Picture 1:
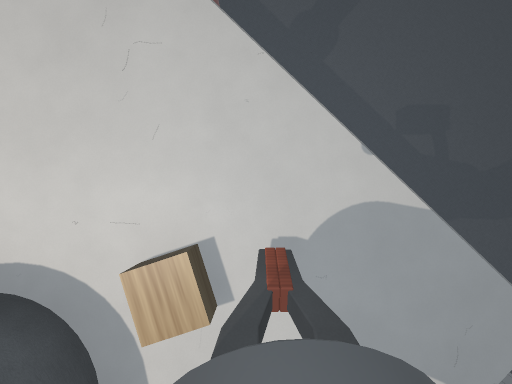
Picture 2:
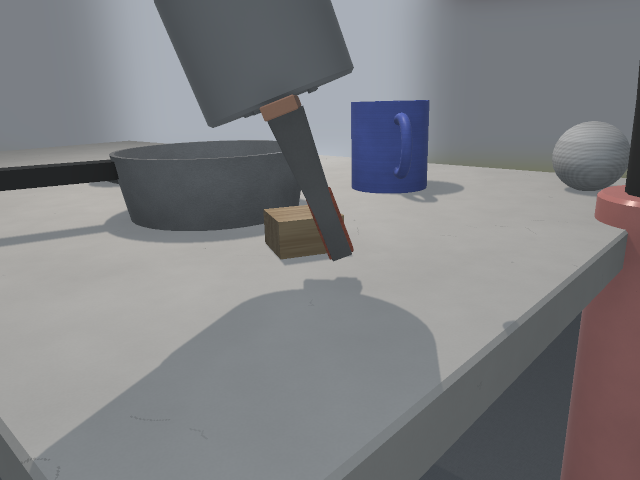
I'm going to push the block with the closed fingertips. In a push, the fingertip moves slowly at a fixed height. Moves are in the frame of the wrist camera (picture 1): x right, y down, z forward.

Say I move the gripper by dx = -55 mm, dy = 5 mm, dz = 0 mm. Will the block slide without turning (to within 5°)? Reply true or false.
false

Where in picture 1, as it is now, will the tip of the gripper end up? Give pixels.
(180, 265)

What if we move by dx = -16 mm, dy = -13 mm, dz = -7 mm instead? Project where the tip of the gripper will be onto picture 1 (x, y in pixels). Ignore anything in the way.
(247, 236)
